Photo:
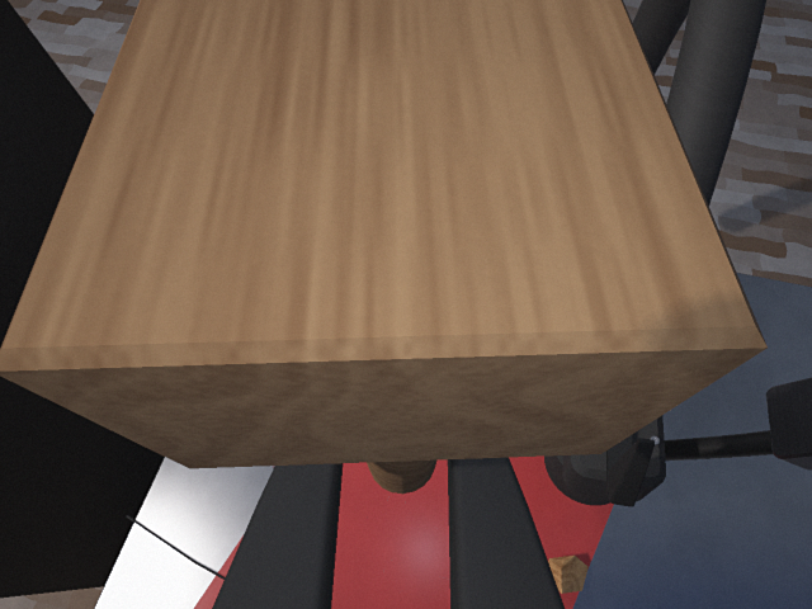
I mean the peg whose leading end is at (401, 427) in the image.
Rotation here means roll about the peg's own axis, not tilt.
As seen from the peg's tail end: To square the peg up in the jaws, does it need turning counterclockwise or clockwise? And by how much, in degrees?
clockwise, 3°
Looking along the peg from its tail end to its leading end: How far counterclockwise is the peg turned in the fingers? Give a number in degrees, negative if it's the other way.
3
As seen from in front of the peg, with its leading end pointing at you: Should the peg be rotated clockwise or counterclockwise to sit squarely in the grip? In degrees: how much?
counterclockwise, 3°
